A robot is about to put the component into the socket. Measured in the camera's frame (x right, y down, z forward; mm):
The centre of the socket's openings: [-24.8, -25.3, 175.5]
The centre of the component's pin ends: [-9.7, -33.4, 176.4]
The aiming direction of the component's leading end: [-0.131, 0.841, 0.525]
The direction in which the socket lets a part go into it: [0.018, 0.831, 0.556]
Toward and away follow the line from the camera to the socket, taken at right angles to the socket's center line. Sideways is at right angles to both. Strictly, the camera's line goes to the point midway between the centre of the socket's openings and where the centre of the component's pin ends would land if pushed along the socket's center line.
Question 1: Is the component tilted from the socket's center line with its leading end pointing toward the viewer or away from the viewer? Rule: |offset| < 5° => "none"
none

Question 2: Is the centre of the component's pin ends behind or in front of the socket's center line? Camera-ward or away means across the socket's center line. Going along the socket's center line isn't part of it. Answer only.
behind

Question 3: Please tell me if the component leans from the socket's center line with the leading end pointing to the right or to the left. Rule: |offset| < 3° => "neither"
left

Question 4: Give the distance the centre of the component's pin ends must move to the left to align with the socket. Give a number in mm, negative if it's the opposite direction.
15.7
